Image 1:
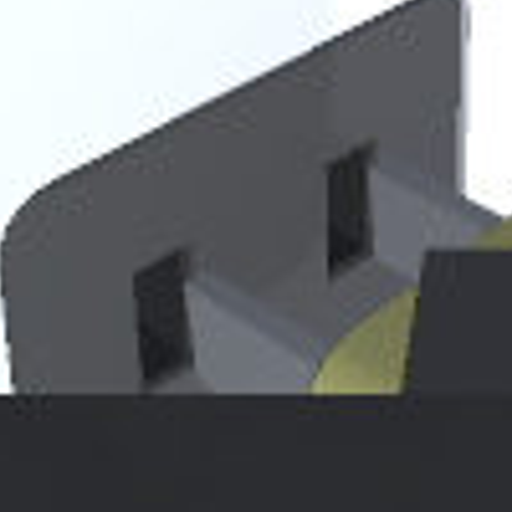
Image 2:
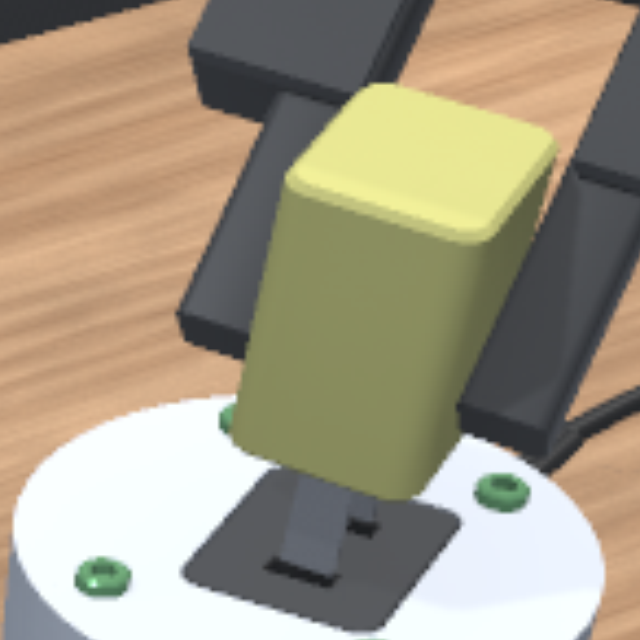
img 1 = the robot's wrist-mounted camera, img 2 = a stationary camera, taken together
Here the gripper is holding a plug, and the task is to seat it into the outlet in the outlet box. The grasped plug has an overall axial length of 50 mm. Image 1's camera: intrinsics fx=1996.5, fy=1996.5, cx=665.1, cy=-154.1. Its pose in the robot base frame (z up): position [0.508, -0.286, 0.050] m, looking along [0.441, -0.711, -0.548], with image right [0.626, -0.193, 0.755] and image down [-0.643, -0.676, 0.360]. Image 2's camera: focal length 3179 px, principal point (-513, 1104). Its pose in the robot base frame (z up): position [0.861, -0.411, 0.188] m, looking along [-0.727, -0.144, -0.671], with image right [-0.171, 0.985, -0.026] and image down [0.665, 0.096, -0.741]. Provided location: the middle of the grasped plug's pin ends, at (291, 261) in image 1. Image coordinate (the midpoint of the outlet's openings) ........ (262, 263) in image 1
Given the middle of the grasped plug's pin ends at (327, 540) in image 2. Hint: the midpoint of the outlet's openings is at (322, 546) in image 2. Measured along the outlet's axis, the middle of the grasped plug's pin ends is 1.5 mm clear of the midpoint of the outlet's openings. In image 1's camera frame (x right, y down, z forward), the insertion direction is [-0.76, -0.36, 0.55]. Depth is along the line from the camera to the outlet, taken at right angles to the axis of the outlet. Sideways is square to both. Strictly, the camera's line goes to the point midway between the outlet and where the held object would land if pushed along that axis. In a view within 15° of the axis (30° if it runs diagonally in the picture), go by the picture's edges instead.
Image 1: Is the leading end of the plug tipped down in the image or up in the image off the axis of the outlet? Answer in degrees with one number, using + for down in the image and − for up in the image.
4.0
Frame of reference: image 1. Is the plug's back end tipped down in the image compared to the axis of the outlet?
No
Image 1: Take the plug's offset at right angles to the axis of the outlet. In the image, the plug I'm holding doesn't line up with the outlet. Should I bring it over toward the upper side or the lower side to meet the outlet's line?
lower
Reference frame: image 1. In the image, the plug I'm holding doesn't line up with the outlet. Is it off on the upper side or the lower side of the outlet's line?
upper
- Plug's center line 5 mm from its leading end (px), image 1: (355, 299)
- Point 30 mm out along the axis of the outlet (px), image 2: (363, 315)
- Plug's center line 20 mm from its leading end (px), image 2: (364, 394)
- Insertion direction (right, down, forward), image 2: [0.03, 0.74, 0.67]
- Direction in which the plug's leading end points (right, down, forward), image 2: [-0.02, 0.69, 0.72]
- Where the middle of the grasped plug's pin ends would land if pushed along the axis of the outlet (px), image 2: (325, 551)
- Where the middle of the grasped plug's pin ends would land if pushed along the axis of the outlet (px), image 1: (273, 248)
